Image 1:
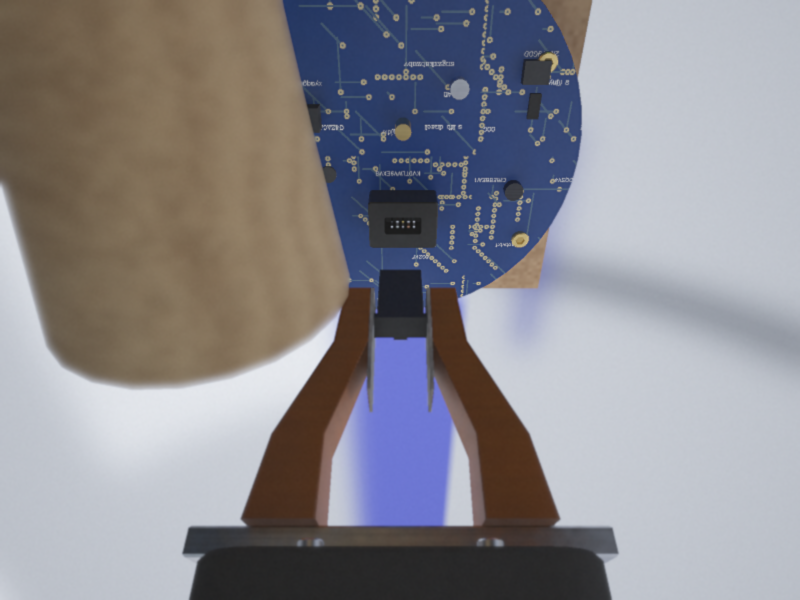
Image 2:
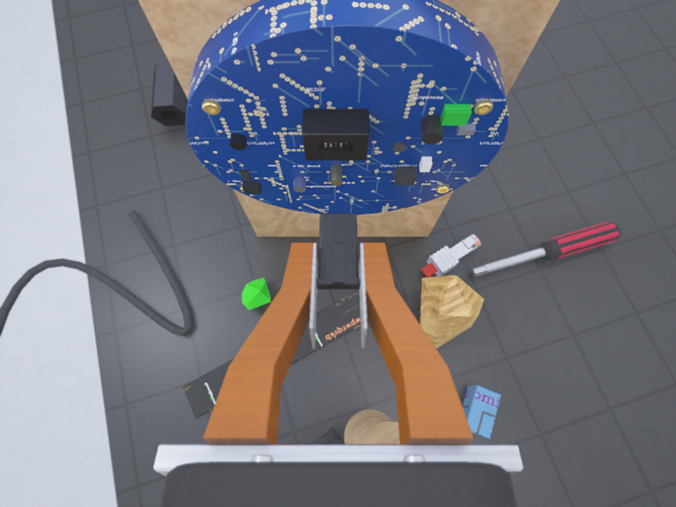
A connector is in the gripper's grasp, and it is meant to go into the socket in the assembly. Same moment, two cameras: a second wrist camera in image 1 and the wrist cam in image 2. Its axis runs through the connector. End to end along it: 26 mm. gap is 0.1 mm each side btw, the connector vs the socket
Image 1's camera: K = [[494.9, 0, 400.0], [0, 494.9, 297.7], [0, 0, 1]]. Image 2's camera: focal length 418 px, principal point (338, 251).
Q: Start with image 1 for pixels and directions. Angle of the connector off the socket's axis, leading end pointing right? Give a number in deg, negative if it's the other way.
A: 0.0
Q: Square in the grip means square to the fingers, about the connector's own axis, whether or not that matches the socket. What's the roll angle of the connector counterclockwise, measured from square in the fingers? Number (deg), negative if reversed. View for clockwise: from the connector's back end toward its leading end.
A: 0.0
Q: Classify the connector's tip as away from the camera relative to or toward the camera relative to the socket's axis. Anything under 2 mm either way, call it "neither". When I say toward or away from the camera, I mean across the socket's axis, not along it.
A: away
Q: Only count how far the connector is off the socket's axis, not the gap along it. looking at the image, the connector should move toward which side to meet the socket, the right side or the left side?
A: the right side
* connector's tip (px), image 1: (400, 277)
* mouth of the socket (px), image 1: (403, 226)
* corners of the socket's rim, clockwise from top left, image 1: (384, 217), (421, 217), (421, 234), (384, 234)
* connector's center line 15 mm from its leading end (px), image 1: (400, 305)
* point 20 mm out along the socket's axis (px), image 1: (403, 253)
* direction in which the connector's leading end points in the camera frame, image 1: [0.00, -0.57, 0.82]
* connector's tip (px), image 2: (338, 216)
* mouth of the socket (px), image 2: (335, 148)
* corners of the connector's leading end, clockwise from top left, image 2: (319, 212), (357, 212), (356, 220), (320, 220)
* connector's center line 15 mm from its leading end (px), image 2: (338, 256)
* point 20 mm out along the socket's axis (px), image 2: (335, 195)
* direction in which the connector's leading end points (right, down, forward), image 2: [0.00, -0.94, 0.33]
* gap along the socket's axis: 29.9 mm
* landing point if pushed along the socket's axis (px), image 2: (338, 143)
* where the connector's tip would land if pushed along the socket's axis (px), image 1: (400, 233)
